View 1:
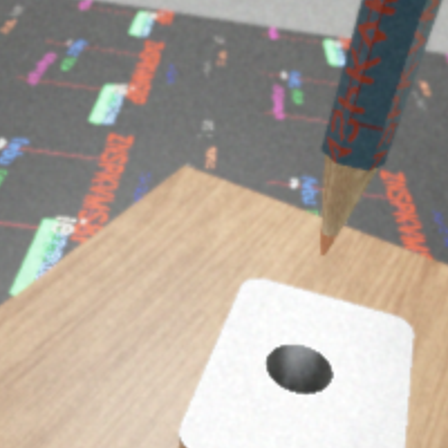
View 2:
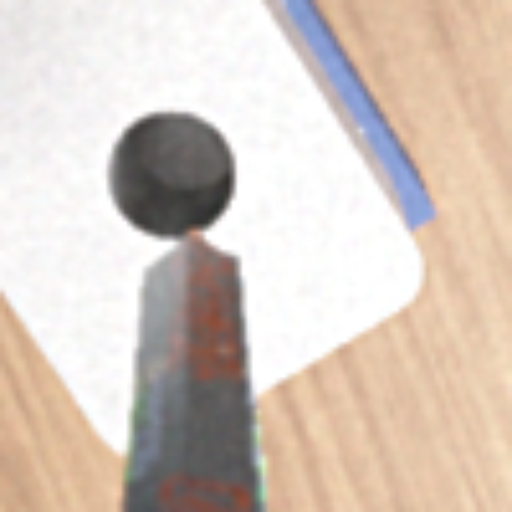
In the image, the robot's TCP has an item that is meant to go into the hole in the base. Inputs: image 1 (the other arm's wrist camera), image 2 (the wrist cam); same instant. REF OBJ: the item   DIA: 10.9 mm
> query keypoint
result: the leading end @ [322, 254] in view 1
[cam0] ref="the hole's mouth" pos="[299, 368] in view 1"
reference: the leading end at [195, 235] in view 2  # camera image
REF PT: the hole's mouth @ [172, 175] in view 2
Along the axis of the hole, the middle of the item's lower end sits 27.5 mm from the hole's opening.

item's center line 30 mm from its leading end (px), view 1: [375, 83]
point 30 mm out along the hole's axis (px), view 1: [335, 256]
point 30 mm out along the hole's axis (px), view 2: [155, 224]
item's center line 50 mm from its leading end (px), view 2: [196, 411]
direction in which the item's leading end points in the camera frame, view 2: [0.00, -0.37, 0.93]
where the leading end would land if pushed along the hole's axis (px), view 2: [205, 189]
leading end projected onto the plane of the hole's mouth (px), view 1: [291, 354]

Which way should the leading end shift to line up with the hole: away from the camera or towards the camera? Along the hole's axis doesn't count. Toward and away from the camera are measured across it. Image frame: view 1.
towards

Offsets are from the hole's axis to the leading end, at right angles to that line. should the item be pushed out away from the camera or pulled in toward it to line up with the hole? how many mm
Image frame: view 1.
pulled in toward the camera, 3.4 mm

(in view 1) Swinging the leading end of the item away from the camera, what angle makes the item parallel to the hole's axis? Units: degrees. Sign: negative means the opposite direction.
5
